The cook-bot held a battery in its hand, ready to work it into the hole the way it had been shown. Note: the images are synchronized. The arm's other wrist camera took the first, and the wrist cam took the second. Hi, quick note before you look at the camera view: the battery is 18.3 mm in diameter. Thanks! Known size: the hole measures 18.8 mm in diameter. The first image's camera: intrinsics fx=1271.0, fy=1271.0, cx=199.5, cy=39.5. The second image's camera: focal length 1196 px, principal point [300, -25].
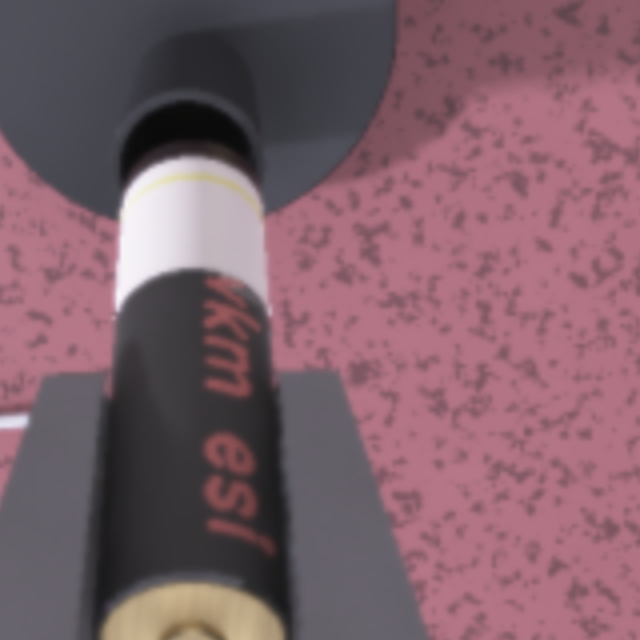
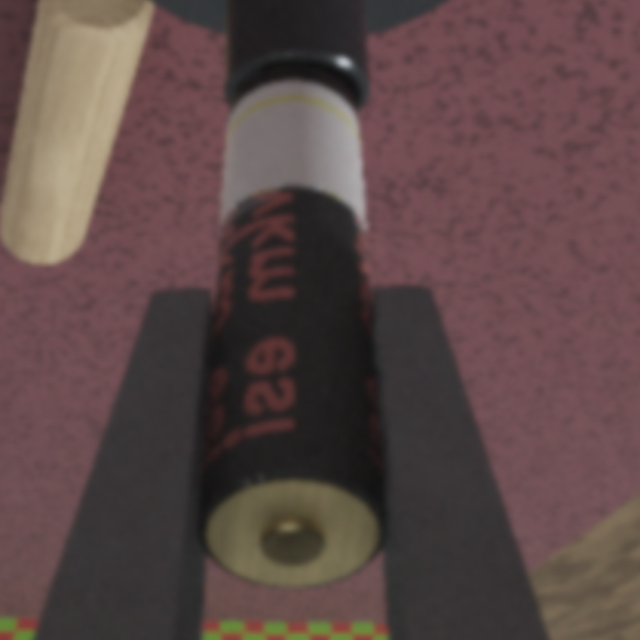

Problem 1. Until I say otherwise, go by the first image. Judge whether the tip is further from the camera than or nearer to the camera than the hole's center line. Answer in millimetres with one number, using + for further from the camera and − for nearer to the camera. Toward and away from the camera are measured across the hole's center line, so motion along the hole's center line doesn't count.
2.4
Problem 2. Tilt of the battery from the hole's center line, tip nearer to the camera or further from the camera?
nearer
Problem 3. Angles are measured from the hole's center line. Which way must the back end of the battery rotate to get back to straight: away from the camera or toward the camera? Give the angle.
Toward the camera, 20.3°
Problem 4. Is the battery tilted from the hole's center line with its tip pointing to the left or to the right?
left
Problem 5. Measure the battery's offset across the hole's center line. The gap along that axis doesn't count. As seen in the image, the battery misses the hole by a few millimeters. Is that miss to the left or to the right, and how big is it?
To the right, 0.9 mm
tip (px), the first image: [192, 194]
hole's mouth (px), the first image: [187, 166]
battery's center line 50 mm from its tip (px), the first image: [192, 503]
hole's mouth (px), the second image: [297, 95]
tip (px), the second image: [292, 116]
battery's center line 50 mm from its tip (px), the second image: [292, 406]
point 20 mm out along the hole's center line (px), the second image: [300, 220]
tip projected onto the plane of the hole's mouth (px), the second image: [292, 86]
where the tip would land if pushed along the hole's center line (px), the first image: [192, 183]
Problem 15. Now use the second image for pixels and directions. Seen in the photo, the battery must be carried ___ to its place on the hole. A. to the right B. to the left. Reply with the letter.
A
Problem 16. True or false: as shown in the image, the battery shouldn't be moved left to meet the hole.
True
